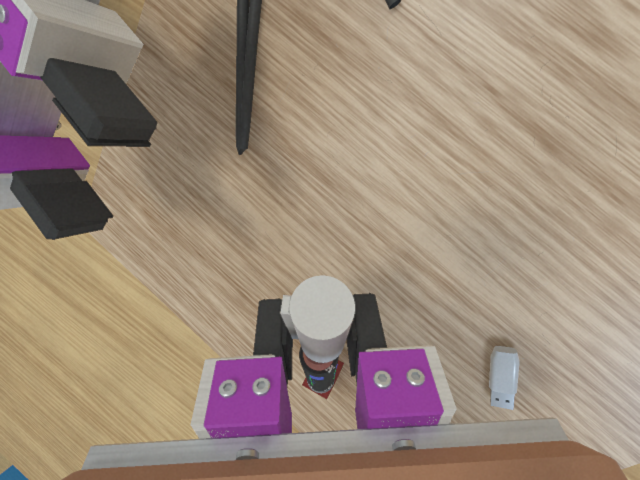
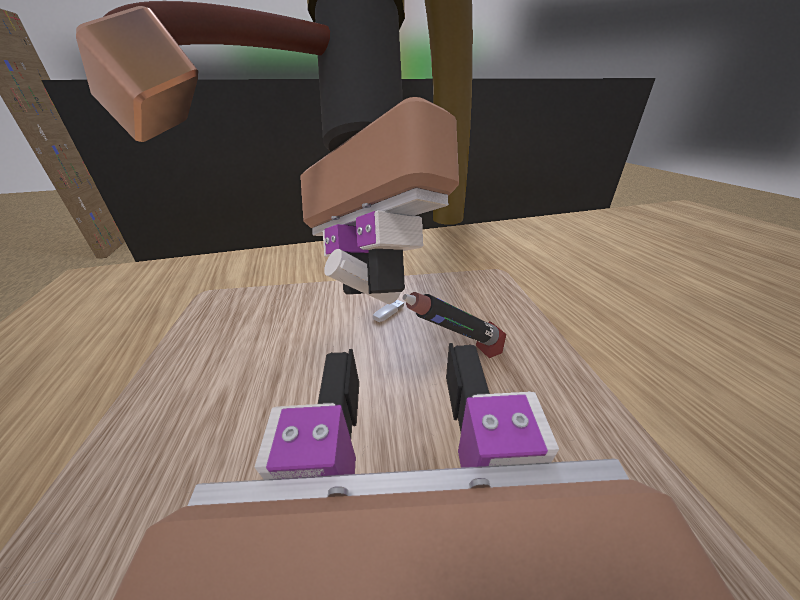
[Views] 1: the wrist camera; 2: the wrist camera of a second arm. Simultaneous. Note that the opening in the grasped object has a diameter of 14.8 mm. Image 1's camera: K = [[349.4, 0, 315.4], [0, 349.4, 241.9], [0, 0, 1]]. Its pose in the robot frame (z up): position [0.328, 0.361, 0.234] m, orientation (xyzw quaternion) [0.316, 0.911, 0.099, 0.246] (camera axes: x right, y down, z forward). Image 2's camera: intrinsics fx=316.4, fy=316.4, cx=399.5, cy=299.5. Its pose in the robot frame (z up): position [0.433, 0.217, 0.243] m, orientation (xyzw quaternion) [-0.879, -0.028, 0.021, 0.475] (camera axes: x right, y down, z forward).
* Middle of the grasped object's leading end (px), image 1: (322, 339)
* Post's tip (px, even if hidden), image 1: (318, 345)
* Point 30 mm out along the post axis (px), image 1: (316, 326)
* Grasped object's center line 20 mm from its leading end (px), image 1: (322, 328)
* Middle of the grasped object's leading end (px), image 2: (392, 292)
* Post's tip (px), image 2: (404, 296)
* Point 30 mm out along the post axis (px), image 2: (370, 281)
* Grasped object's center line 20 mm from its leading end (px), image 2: (369, 280)
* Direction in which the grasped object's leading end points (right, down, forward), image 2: [0.71, 0.35, 0.62]
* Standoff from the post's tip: 9.5 mm
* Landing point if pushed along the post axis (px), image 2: (402, 297)
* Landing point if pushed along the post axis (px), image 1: (322, 344)
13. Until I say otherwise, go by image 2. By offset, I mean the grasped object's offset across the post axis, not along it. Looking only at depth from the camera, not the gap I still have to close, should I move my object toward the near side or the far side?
Toward the near side.
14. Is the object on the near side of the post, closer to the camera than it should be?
No
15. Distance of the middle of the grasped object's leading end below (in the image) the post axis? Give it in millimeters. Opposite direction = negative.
0.6
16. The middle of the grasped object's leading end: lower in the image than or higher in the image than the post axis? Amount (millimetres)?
0.6 mm lower
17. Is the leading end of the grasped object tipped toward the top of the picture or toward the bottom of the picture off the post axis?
Down
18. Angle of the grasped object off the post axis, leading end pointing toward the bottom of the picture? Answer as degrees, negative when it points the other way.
2
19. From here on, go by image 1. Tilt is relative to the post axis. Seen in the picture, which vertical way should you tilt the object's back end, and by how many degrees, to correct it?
Up, 2°
